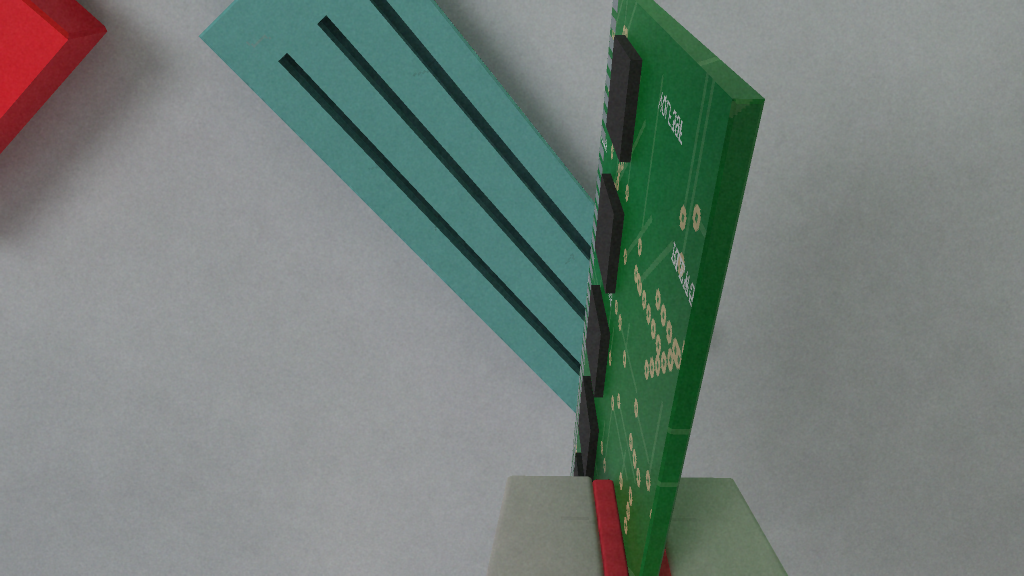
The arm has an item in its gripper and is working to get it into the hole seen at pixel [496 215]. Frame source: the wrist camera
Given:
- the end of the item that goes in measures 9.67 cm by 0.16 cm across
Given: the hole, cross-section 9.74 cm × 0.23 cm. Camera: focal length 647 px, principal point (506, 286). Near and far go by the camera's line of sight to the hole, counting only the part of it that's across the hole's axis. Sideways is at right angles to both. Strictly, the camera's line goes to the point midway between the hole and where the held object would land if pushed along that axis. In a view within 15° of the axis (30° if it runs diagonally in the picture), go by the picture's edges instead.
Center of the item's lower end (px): (587, 346)
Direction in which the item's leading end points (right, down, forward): [0.01, -0.54, 0.84]
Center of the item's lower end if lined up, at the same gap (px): (534, 331)
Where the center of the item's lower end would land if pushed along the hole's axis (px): (533, 228)
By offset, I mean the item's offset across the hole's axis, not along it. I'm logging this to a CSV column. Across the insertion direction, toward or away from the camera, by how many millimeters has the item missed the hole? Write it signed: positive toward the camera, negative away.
-5.6
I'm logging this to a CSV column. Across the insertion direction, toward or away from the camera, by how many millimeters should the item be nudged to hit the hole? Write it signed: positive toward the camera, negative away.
5.6
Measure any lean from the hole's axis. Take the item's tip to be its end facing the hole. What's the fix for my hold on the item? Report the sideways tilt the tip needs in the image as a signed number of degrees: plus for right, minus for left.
-9°
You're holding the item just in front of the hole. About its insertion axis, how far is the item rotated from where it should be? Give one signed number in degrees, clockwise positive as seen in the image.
+39°
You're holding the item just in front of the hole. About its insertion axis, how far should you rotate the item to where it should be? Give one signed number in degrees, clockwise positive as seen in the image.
-39°
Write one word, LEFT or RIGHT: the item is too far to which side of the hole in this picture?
RIGHT
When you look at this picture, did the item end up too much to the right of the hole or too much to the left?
right
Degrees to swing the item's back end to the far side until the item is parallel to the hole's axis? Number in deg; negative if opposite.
-3
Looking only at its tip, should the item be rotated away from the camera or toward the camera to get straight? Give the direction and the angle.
Away from the camera, 3°
